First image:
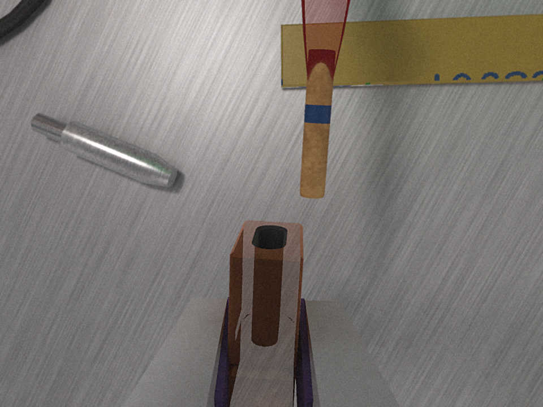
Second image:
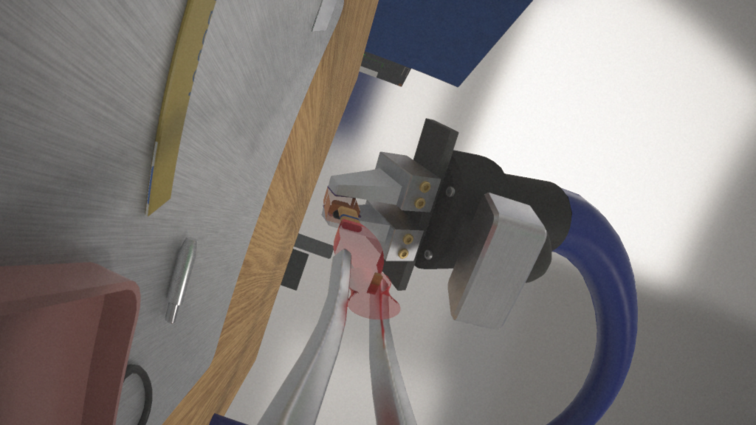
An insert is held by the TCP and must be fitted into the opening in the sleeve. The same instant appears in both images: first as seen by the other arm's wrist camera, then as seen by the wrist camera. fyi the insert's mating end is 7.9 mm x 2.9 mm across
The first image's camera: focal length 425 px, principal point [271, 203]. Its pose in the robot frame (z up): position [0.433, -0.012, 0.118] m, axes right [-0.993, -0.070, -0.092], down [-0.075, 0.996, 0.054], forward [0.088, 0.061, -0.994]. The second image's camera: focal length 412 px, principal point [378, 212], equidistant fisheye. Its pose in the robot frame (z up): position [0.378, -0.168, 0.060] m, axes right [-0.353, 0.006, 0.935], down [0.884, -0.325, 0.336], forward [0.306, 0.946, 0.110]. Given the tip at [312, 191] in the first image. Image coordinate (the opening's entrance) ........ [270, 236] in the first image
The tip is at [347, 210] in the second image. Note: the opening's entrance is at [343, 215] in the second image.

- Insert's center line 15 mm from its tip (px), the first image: [321, 59]
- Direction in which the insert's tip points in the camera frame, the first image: [-0.04, 0.97, 0.25]
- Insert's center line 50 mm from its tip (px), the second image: [365, 275]
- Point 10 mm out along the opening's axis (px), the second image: [345, 225]
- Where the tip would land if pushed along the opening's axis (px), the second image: [345, 205]
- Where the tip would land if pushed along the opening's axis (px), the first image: [309, 238]
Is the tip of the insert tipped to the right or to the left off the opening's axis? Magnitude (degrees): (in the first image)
0°
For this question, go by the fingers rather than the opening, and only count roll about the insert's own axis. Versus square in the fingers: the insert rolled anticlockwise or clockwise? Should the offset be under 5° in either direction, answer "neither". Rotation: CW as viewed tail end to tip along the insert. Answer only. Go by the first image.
Anticlockwise
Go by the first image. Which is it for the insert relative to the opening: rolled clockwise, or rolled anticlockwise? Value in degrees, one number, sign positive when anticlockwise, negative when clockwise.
-3
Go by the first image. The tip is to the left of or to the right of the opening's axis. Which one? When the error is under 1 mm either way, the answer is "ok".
Right
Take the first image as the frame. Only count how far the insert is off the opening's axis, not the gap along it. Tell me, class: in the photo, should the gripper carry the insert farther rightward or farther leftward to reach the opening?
It should carry it farther leftward.
